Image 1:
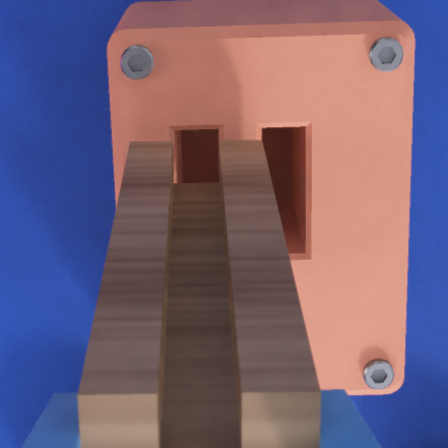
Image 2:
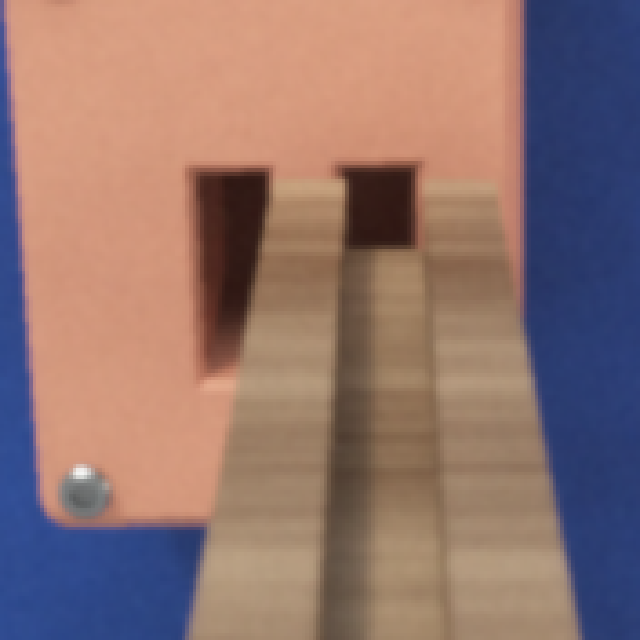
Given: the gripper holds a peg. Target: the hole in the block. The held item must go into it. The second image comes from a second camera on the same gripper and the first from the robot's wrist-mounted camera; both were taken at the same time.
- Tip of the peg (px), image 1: (196, 205)
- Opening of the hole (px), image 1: (241, 194)
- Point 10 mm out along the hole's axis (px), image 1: (242, 207)
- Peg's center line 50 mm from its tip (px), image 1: (198, 297)
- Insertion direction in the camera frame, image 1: [0.01, -0.37, 0.93]
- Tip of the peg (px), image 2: (384, 286)
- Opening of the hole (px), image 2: (309, 277)
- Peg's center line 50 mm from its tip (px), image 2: (384, 460)
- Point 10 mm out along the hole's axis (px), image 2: (307, 307)
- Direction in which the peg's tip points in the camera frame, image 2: [-0.01, -0.31, 0.95]
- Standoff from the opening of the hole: 5.0 mm
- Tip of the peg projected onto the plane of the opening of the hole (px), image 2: (384, 271)
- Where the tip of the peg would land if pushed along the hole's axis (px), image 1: (197, 198)

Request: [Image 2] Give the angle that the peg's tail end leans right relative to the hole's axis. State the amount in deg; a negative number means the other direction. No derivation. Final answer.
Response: -1

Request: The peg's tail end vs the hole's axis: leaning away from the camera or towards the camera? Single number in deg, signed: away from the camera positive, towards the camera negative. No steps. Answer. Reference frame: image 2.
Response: -1

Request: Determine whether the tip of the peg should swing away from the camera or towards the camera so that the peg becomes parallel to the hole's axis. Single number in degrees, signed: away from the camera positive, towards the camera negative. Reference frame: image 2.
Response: -1

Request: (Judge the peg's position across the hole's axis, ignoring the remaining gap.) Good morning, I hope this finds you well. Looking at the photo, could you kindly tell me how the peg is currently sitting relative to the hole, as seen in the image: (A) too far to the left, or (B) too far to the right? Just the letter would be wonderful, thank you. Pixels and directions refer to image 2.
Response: B

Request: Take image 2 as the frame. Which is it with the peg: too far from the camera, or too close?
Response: Too close to the camera, 0.9 mm.

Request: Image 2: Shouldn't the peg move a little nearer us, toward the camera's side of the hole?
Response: No

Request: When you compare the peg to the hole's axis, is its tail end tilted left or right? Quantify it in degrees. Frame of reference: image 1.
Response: Right, 1°
